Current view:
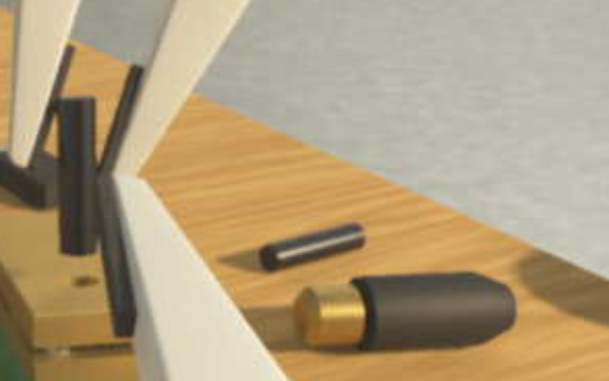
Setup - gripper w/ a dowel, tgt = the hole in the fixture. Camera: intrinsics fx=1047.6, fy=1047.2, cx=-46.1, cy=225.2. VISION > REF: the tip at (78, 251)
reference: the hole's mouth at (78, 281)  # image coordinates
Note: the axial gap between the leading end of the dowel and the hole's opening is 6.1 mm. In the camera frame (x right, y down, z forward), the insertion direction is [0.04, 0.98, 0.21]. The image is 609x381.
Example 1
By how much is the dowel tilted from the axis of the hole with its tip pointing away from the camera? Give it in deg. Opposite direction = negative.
0
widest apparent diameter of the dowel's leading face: 39 px
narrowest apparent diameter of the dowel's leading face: 9 px
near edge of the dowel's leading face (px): (78, 256)
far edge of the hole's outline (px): (78, 275)
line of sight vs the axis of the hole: 75°
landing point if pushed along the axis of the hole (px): (78, 281)
